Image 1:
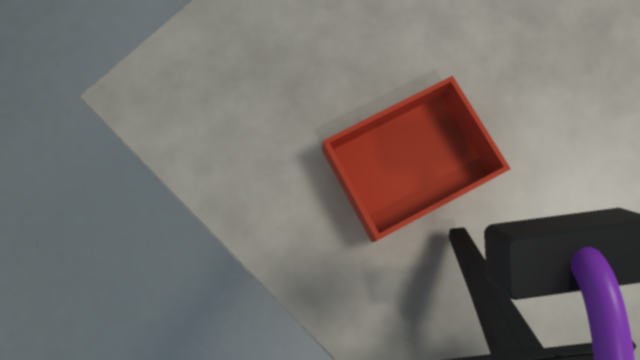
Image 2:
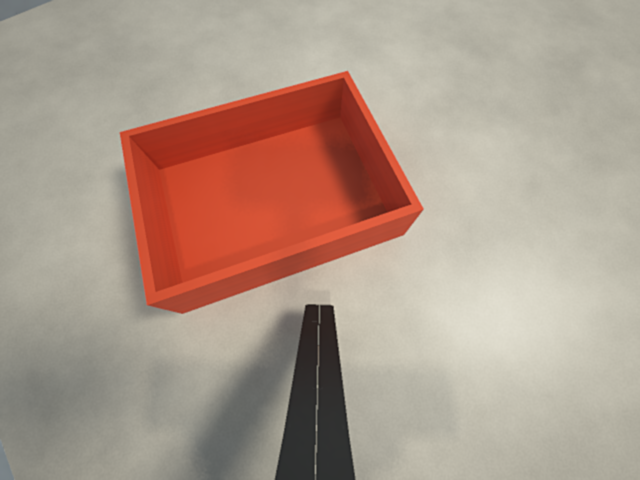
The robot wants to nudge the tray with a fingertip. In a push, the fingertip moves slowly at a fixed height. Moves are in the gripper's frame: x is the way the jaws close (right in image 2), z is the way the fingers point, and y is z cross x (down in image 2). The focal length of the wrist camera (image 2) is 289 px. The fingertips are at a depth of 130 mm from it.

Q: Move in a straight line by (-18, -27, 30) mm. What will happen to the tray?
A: It slides along with almost no turn.

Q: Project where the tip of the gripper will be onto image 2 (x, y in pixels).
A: (286, 227)

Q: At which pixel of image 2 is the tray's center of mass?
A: (270, 191)

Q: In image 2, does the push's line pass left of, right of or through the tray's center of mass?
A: Through it
